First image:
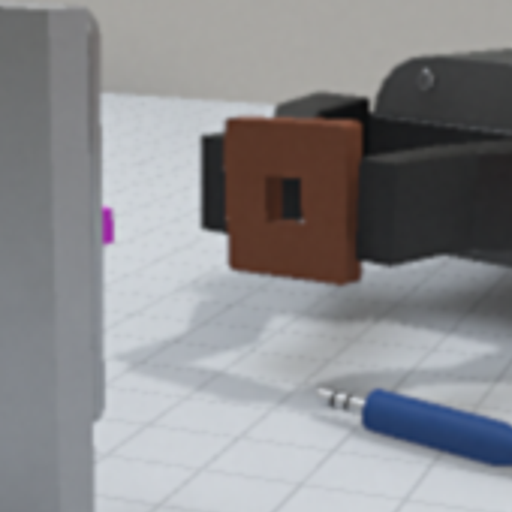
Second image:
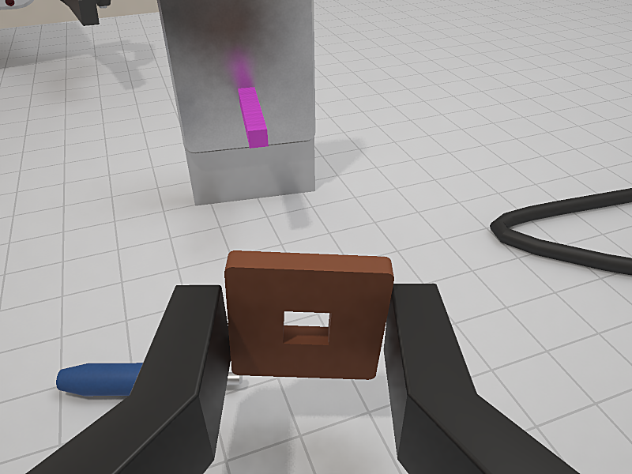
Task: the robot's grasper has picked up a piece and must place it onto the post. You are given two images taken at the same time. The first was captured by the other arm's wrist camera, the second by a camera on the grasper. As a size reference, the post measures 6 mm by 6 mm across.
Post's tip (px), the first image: [98, 223]
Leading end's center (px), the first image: [283, 200]
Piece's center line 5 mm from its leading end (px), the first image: [298, 197]
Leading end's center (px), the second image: [307, 310]
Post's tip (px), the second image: [258, 138]
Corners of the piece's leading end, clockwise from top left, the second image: [227, 249], [392, 255], [373, 361], [234, 356]
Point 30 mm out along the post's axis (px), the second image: [271, 188]
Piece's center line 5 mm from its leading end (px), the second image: [306, 327]
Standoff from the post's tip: 70 mm
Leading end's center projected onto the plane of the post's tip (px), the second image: [265, 157]
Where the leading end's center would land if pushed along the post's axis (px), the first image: [90, 262]
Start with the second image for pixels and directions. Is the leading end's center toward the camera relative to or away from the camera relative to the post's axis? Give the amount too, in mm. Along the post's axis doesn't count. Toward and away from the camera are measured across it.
Away, 7 mm
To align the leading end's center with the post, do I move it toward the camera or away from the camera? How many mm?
Toward, 7 mm
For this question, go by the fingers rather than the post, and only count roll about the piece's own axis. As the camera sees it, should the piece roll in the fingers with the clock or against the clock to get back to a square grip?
against the clock
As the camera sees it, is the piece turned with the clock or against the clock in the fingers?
with
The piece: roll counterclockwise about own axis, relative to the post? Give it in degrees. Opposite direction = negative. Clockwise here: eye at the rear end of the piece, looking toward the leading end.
-4
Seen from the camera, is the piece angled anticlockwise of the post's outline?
No
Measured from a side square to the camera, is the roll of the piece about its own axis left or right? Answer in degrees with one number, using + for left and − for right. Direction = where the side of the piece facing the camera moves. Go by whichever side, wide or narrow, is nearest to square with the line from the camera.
-1
